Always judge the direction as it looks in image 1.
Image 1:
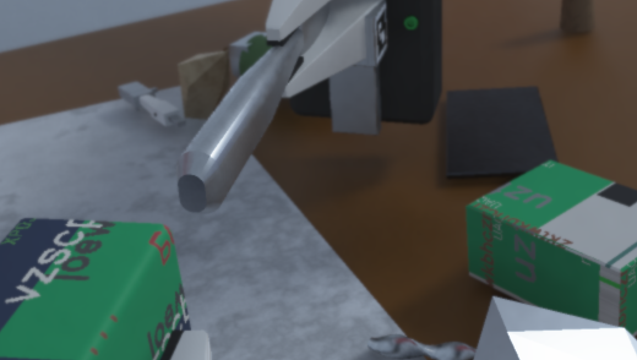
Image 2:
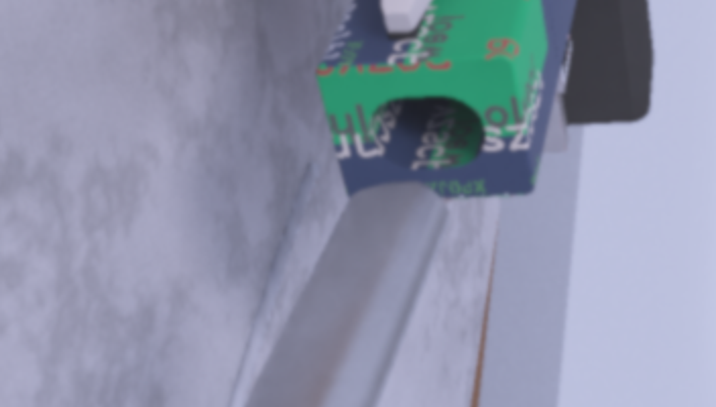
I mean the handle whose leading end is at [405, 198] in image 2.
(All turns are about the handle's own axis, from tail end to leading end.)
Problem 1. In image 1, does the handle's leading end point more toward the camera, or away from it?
toward
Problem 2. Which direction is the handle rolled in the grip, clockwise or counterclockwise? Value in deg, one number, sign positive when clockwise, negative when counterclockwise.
3
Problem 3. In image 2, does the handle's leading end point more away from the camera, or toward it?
away
